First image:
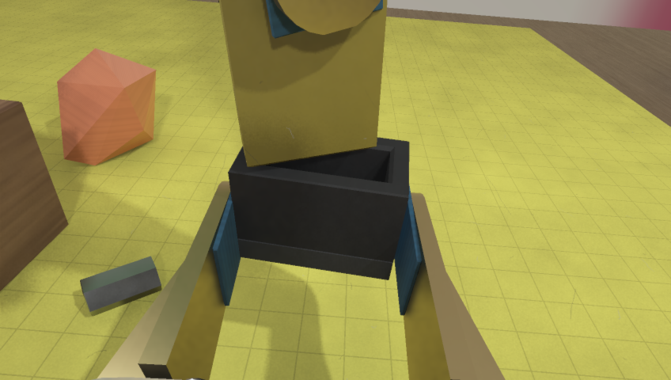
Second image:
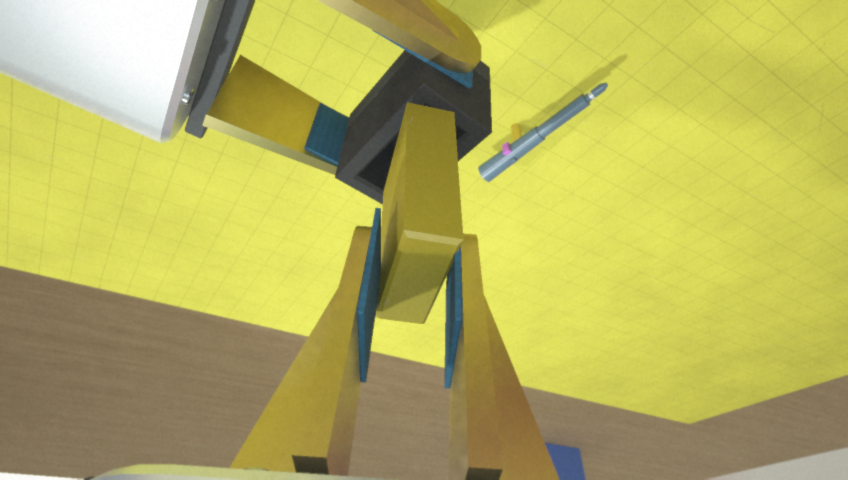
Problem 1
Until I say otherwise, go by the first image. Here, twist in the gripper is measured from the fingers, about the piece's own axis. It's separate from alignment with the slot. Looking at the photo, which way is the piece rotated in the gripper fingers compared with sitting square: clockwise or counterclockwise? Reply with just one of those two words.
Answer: clockwise
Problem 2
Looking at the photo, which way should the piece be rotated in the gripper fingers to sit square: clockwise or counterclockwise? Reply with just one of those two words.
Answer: counterclockwise
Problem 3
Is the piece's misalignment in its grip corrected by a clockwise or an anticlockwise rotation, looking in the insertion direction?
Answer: Anticlockwise
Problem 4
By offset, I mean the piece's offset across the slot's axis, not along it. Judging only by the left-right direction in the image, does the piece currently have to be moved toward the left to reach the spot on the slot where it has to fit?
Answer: No
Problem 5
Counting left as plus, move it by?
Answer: -4.4 mm
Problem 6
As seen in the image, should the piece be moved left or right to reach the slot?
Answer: Right
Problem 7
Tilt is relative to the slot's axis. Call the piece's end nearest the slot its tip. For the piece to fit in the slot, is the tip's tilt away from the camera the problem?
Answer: No
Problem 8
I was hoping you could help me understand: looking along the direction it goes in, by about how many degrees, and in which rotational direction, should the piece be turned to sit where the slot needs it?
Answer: 24° clockwise
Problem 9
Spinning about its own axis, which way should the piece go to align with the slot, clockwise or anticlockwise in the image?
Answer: It should go clockwise.
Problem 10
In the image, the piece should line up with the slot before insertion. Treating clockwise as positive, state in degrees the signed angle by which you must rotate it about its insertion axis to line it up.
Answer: +24°
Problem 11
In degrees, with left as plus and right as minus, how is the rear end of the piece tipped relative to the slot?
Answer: +4°
